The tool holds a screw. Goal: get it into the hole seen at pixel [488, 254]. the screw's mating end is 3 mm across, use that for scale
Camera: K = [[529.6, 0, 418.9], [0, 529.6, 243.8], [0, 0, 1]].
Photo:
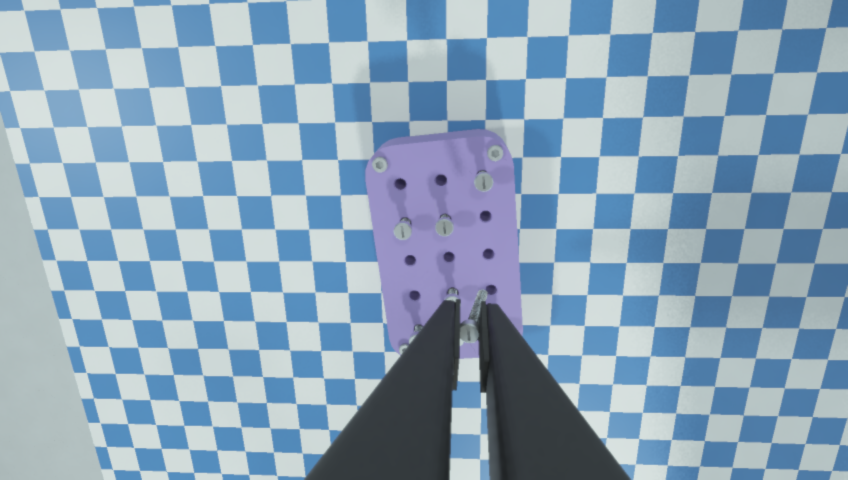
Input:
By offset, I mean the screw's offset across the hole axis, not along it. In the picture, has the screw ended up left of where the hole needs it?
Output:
Yes
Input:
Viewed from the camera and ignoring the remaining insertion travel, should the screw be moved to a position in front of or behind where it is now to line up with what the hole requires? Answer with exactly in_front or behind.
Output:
in_front
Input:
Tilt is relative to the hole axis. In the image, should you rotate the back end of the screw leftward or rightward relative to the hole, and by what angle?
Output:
Rightward, 11°
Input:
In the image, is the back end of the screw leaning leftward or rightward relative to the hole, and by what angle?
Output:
Leftward, 11°
